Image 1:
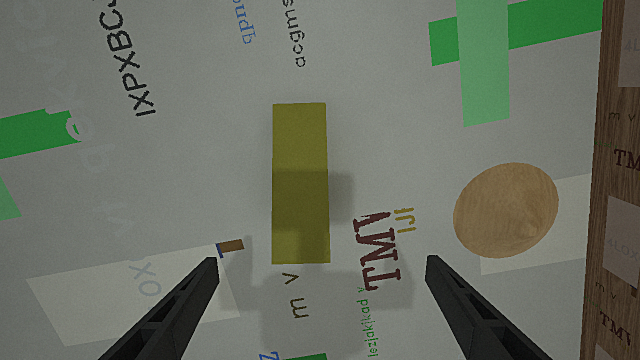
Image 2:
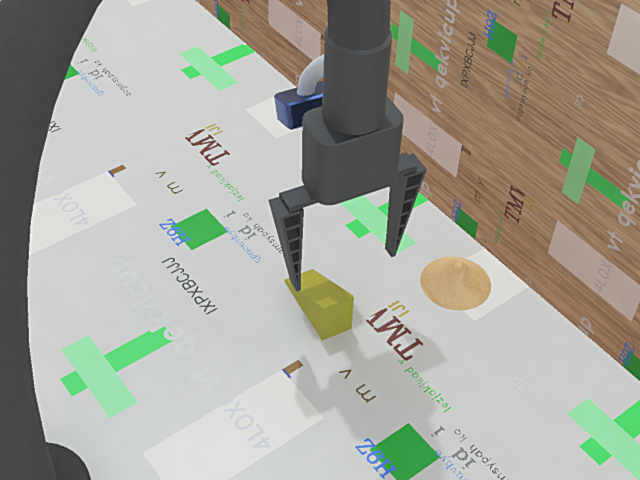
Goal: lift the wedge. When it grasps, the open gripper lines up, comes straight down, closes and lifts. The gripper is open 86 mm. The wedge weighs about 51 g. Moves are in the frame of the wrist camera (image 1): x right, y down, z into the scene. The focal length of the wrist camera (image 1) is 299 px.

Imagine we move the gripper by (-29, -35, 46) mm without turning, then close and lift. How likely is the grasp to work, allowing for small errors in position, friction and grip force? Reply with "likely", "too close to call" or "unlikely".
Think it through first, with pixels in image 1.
Open fingertips: (194, 184) and (346, 182)
Their height above the table: 16 mm
Way in: clear.
The fingers overlap it by 15 mm from their tips.
Width at the pads: 29 mm
Once gripped, the pads press on it head-on.
Weight: about 51 g
Center of mass: (302, 193), 6 mm horizontally from the middle of where it's gripped
The pads can hold that.
Answer: likely
